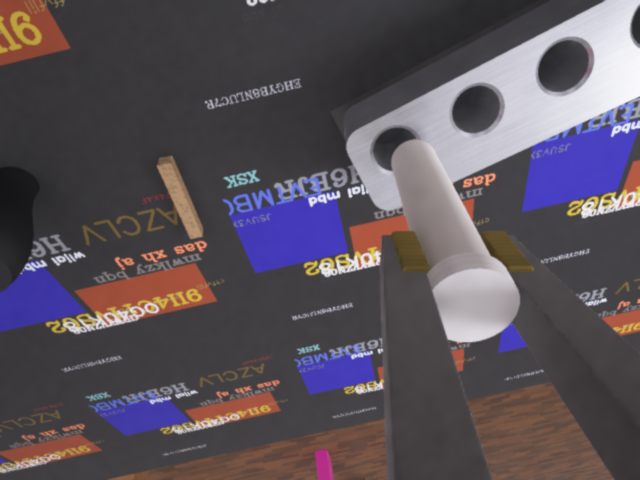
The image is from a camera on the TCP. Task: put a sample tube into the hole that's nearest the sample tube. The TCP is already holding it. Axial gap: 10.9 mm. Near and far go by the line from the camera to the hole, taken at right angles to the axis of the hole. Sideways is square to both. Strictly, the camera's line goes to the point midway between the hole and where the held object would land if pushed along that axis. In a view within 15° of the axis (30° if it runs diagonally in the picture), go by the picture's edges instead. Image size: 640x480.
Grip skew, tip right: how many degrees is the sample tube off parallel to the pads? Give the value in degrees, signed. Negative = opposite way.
2

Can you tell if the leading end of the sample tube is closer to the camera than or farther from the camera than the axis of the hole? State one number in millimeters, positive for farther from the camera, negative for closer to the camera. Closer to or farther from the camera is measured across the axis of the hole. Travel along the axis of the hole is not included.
3.5

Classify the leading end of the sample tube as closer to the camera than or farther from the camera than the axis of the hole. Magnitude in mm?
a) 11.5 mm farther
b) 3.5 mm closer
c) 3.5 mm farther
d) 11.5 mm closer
c

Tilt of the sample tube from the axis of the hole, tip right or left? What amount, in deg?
2 degrees right

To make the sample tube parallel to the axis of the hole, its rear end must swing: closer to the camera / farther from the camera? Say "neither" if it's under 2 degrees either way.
neither

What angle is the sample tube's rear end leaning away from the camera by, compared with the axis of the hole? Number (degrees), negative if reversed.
1
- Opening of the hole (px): x=396, y=150
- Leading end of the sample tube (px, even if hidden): x=413, y=160
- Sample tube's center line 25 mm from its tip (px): x=422, y=183
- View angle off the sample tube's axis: 23 degrees
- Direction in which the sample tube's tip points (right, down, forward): [0.02, -0.50, 0.86]
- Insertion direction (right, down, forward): [0.00, -0.48, 0.88]
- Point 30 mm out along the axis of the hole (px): x=406, y=174
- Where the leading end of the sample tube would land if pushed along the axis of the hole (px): x=409, y=152
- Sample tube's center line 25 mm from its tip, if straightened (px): x=423, y=181
